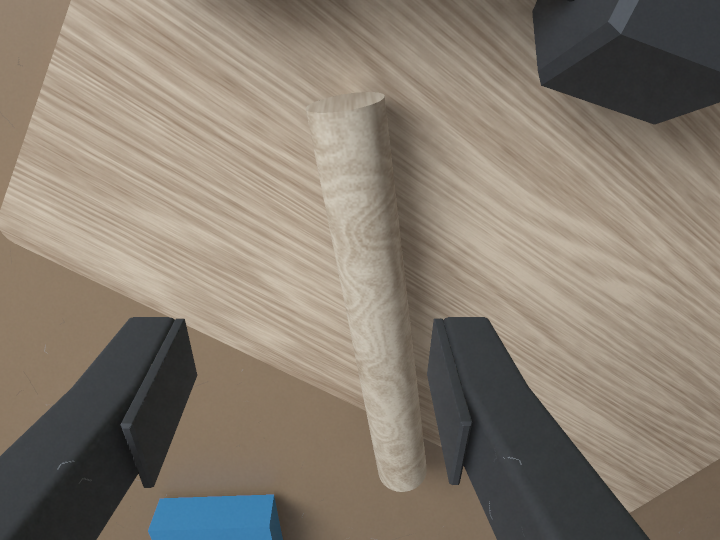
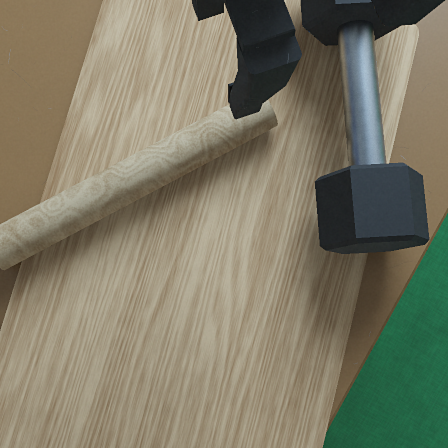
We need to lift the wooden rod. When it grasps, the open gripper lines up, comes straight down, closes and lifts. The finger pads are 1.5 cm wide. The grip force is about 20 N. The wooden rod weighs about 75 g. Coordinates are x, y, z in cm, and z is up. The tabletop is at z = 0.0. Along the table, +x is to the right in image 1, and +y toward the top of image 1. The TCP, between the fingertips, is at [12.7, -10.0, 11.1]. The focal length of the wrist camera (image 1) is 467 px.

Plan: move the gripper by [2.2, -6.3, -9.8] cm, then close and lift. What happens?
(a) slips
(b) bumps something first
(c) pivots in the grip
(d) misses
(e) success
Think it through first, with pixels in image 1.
Open fingertips: [328, 310] and [434, 310]
Their height above the table: 1.3 cm
Way in: clear.
The fingers overlap it by 1.5 cm from their tips.
Width at the pads: 3.0 cm
Once gripped, the pads press on it about 10° from head-on.
Weight: about 75 g
Center of mass: [380, 330], 1.1 cm horizontally from the middle of where it's gripped
The pads can hold that.
Answer: e
